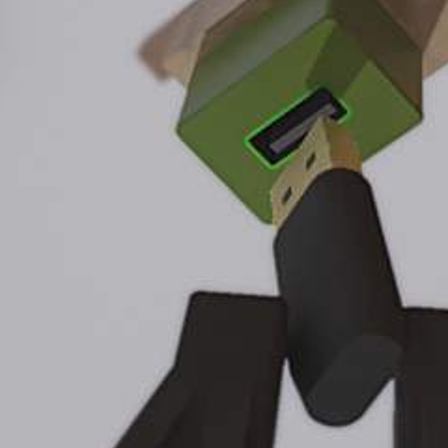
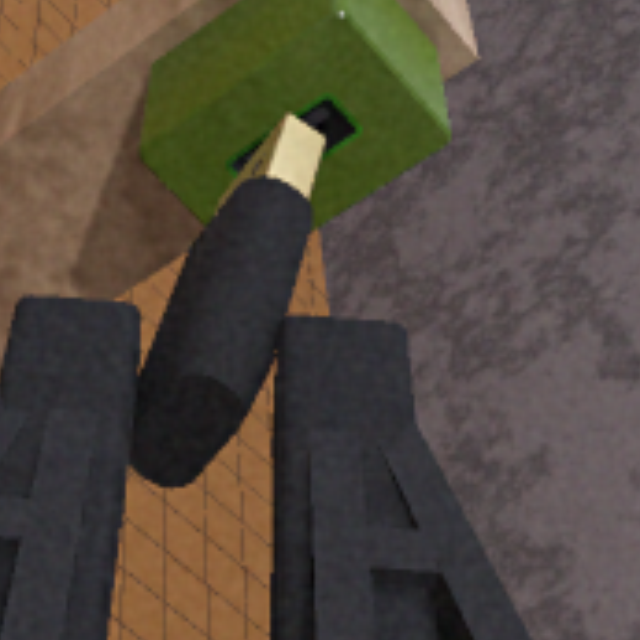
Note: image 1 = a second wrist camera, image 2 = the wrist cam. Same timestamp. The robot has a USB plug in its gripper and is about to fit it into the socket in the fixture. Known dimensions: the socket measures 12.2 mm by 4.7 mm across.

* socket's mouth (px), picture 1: [297, 126]
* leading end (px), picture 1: [310, 160]
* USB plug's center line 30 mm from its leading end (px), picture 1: [341, 319]
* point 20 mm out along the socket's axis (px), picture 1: [284, 216]
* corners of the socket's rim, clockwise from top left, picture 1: [247, 140], [323, 84], [349, 112], [272, 166]
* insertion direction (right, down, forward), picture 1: [0.08, -0.48, 0.88]
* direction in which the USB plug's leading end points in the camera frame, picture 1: [-0.09, -0.49, 0.87]
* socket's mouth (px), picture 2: [293, 147]
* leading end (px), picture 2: [272, 168]
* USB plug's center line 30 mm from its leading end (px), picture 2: [208, 358]
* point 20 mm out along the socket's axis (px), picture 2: [293, 266]
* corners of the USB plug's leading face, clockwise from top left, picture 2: [287, 110], [327, 137], [258, 223], [219, 198]
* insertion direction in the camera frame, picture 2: [0.08, -0.48, 0.88]
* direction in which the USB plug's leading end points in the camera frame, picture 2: [0.24, -0.45, 0.86]
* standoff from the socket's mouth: 5.9 mm
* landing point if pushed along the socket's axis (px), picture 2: [273, 136]
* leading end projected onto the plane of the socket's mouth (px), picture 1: [313, 135]
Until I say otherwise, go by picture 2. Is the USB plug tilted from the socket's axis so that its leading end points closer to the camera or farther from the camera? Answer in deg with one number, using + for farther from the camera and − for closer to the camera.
1
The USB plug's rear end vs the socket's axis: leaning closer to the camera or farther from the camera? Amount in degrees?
closer, 1°
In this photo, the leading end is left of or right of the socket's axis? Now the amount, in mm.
left, 1.9 mm
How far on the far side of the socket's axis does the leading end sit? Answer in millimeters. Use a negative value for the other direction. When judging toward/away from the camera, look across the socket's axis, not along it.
-1.2
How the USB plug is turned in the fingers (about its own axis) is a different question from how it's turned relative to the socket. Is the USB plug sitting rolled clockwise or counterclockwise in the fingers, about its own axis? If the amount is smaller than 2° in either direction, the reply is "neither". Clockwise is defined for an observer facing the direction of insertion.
clockwise
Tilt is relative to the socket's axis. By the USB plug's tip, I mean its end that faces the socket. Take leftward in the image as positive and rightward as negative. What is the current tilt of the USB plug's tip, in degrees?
-9°
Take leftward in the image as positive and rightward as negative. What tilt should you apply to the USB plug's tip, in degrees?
9°
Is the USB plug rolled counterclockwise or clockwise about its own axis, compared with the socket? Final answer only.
counterclockwise
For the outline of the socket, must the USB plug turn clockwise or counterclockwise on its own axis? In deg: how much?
clockwise, 19°
